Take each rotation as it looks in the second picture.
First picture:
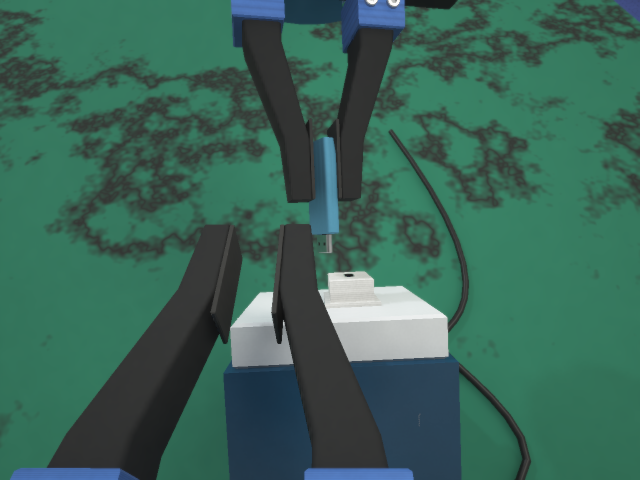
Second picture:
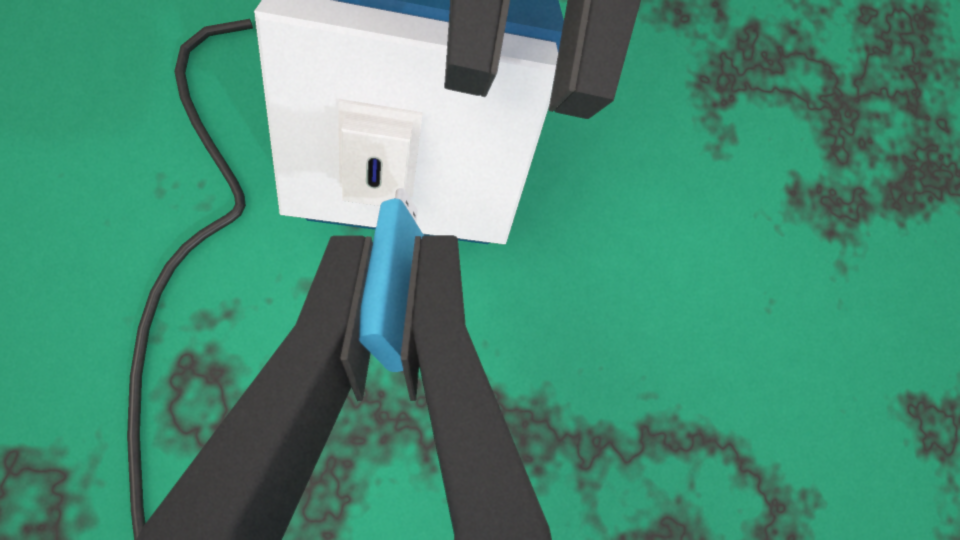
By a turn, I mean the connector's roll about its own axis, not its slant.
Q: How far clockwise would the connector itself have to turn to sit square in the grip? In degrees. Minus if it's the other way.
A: 20
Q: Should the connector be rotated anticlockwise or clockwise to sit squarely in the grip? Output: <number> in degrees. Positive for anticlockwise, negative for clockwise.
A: -20
